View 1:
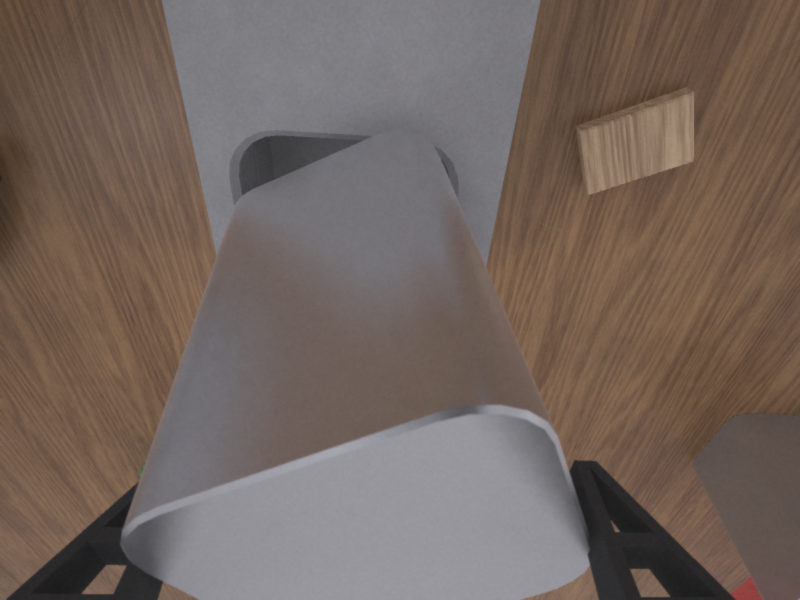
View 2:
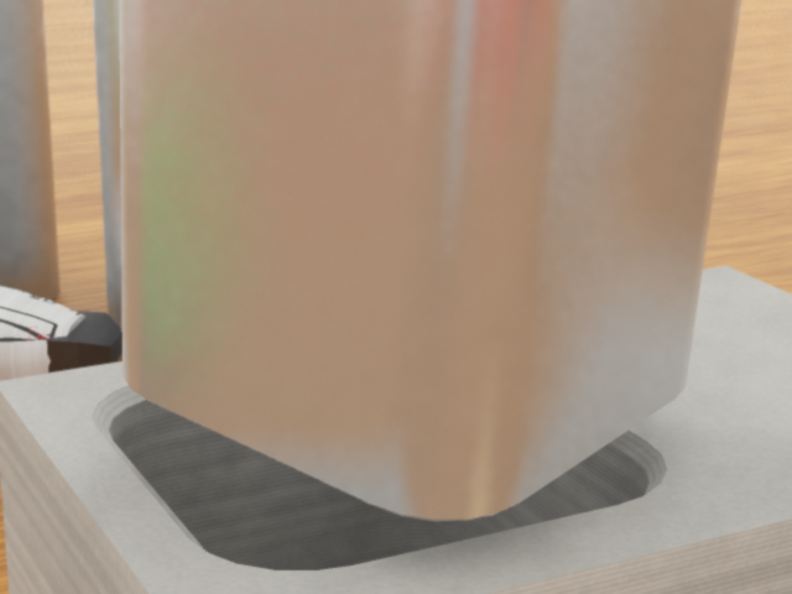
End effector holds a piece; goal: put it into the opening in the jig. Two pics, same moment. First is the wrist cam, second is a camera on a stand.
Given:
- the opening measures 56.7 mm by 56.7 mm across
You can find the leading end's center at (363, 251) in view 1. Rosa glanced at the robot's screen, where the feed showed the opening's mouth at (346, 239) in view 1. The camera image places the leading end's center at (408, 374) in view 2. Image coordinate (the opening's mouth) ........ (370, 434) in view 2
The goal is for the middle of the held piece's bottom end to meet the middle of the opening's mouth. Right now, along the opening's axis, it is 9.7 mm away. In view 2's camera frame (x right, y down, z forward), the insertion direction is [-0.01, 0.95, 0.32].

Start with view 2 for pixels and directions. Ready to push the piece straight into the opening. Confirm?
No. Swing the piece's rear end 3° to the left and 5° away from the viewer, pivoting on its leading end. Twist it 25° clockwise, as seen from its rear end. Move the piece 4.7 mm to the left and 3.8 mm away from the viewer. Then push it straight in.
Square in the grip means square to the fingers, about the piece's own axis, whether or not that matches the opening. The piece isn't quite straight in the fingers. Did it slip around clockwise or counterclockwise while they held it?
It slipped around counterclockwise, 24 degrees.
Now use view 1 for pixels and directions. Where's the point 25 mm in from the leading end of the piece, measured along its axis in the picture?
(368, 310)
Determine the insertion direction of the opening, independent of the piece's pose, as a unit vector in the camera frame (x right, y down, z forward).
[-0.01, -0.63, 0.78]
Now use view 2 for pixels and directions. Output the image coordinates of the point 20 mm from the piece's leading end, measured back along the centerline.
(419, 221)
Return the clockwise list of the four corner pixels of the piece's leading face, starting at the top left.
(90, 374), (375, 253), (711, 374), (455, 544)
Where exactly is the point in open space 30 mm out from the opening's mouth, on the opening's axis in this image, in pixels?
(371, 204)
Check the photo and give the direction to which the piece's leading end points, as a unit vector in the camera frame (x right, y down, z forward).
[-0.06, 0.91, 0.40]
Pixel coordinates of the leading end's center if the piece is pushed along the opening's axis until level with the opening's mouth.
(407, 447)
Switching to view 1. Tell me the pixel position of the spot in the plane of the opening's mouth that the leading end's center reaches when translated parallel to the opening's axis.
(365, 232)
